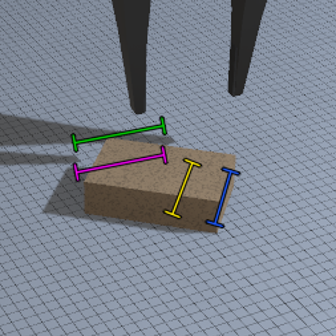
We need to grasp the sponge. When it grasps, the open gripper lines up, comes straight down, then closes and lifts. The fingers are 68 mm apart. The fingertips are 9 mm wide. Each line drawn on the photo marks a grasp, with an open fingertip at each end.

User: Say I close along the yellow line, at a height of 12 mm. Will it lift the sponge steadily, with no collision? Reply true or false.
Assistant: true
